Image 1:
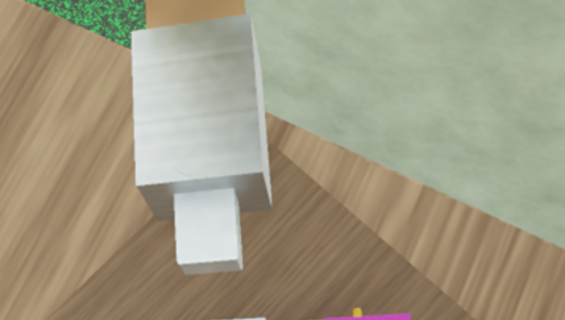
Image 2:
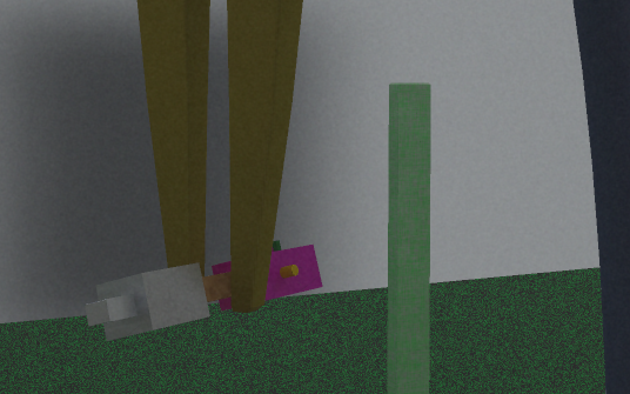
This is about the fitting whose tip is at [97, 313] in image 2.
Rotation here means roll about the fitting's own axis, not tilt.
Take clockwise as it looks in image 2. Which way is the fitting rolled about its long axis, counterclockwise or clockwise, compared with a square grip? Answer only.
counterclockwise

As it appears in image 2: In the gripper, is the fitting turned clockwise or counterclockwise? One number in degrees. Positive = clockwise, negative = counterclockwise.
-16

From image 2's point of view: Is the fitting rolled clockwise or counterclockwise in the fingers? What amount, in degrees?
16 degrees counterclockwise

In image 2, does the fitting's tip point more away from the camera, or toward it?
toward

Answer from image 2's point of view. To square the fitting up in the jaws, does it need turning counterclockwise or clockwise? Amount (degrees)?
16 degrees clockwise
